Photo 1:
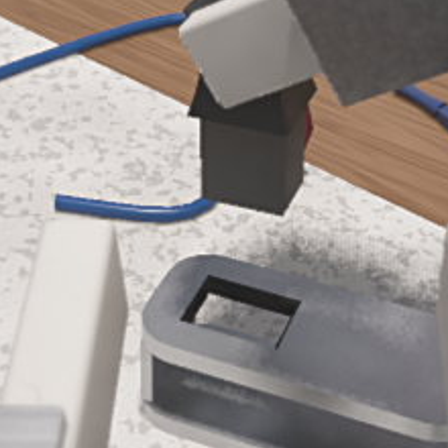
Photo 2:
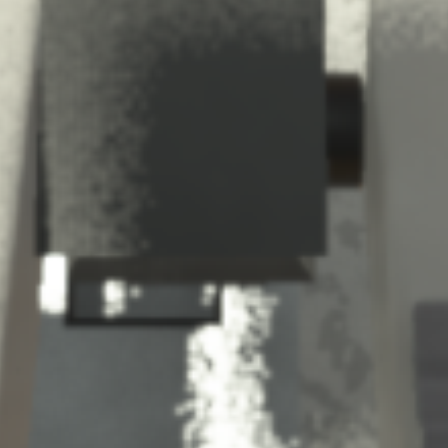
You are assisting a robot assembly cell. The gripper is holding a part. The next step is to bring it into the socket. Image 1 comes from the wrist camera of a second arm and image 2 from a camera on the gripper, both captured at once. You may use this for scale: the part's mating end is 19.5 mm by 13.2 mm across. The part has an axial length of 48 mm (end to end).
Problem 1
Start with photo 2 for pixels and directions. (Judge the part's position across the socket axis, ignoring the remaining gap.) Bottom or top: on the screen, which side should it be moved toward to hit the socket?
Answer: bottom
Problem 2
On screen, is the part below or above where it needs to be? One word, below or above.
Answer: above
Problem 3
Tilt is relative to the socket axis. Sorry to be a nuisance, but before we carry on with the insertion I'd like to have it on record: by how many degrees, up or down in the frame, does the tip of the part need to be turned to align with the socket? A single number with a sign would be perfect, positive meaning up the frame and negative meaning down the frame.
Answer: +3°
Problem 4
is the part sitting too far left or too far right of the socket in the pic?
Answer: too far right
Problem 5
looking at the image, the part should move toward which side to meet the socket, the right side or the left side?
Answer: the left side
